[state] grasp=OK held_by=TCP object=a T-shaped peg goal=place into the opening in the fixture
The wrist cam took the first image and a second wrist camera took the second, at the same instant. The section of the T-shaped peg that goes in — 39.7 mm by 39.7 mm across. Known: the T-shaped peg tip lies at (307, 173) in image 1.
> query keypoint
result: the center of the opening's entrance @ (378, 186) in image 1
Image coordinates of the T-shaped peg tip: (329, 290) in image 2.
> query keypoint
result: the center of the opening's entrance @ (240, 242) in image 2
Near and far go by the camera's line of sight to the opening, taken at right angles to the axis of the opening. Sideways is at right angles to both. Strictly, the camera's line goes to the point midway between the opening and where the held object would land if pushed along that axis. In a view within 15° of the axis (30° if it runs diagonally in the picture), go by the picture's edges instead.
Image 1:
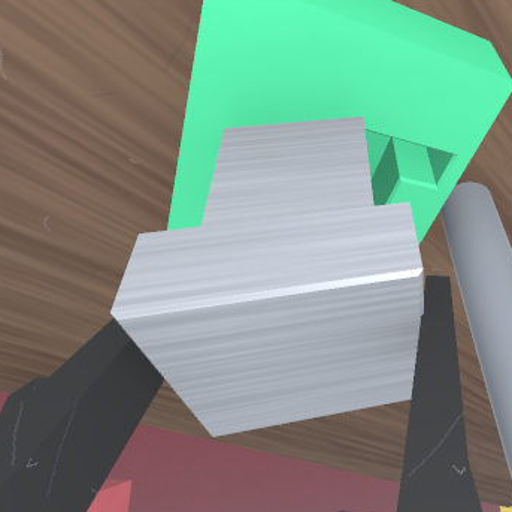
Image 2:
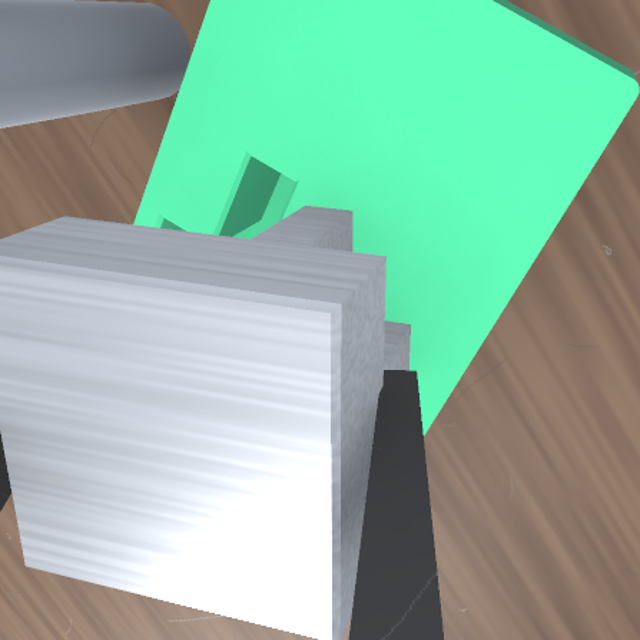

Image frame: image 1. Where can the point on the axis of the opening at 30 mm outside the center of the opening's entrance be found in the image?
(387, 251)
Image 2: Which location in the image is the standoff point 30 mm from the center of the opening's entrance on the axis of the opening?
(166, 287)
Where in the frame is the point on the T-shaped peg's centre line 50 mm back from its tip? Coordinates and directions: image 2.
(219, 396)
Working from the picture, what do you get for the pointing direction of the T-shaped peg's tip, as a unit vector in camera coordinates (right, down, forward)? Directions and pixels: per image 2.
[0.24, -0.32, 0.92]
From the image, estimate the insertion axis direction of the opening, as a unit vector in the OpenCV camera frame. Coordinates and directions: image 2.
[0.24, -0.32, 0.92]
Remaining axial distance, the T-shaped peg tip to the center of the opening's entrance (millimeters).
0.2 mm
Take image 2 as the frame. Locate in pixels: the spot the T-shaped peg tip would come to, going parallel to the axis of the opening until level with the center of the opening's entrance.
(329, 290)
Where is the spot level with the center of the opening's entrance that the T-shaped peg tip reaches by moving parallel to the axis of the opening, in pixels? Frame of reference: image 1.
(307, 173)
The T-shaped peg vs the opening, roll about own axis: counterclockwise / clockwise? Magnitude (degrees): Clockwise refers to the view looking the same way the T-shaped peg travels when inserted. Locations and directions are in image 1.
counterclockwise, 24.7°
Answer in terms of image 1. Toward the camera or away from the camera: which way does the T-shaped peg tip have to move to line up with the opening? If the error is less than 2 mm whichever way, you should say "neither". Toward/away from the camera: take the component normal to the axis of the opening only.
away
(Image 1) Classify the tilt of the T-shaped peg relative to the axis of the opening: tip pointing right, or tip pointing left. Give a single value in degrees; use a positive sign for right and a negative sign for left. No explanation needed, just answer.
0.0
